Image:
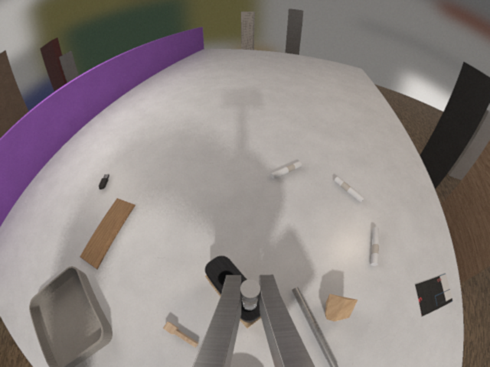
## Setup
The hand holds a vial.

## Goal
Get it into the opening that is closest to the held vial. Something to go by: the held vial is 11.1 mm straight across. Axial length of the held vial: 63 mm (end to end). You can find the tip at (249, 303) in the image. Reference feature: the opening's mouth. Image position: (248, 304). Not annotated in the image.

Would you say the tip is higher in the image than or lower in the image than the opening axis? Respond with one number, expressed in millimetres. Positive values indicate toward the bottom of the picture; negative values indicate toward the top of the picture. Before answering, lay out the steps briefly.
Tip at (249, 303), opening at (248, 304)
Gap along the axis ≈ 7.0 mm
Pushed straight in, it lands at (249, 305)
Its miss has a component of 1.0 px toward the bottom of the picture
Scale that way ≈ 1.09 px/mm
Offset = 1.0 / 1.09 = 0.9 mm
Answer: 0.9

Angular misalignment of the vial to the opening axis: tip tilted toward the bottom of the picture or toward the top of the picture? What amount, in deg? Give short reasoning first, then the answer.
Tip at (249, 303)
50 mm back along its center line: (250, 292)
If it were straight, that would be at (250, 293)
The difference has a component of 0.2 px toward the top of the picture
At about 1.54 px/mm, that's 0.2 / 1.54 = 0.1 mm
Its top leans asin(0.1 / 50) = 0° that way
Answer: 0°

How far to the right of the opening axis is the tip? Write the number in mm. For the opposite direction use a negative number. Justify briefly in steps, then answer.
Tip at (249, 303), opening at (248, 304)
Gap along the axis ≈ 7.0 mm
Pushed straight in, it lands at (249, 305)
Its miss has a component of 1.7 px to the right
Scale that way ≈ 1.17 px/mm
Offset = 1.7 / 1.17 = 1.5 mm
Answer: 1.5

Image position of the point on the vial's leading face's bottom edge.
(249, 309)

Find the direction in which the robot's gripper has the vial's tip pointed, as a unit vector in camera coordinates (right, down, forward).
[-0.01, 0.67, 0.74]

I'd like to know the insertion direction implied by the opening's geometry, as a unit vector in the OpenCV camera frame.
[-0.01, 0.67, 0.74]
